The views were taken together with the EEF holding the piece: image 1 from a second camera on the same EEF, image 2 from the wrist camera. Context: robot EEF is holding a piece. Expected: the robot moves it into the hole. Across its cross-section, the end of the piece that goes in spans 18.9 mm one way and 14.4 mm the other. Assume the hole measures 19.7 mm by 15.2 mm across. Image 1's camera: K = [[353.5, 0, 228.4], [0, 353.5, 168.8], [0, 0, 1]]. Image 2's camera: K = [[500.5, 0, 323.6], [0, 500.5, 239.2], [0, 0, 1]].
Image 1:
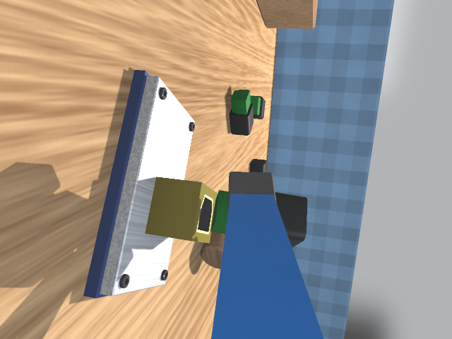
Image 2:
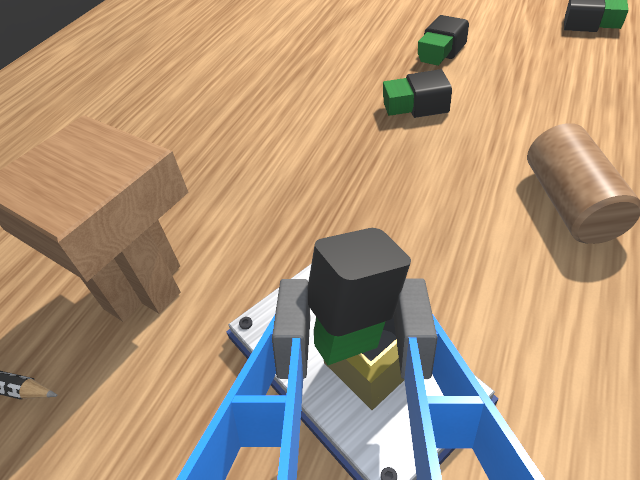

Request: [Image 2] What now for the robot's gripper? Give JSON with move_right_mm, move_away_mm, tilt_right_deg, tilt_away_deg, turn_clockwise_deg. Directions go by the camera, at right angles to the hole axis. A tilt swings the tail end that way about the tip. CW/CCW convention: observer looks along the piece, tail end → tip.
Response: {"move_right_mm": 11.7, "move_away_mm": 8.2, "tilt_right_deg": -13, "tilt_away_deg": -12, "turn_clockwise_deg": -12}

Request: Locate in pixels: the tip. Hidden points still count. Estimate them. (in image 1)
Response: [215, 210]

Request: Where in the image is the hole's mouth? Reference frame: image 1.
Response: [206, 214]

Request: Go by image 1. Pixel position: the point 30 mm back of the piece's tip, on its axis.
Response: [282, 221]

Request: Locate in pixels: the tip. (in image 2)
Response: [341, 340]

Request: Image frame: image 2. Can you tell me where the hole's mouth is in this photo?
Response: [375, 329]

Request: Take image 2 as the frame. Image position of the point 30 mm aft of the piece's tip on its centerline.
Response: [358, 270]

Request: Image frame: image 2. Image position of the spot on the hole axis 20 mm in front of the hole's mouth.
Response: [374, 296]

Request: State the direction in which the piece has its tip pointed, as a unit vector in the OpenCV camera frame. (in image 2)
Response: [-0.15, 0.80, 0.58]

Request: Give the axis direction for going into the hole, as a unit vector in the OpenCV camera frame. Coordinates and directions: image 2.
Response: [0.09, 0.66, 0.74]

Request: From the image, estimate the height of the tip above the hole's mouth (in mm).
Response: 7.7 mm

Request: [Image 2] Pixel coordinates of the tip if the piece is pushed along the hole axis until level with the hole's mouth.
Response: [342, 352]

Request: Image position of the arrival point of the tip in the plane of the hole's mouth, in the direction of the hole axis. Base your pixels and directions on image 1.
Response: [198, 208]
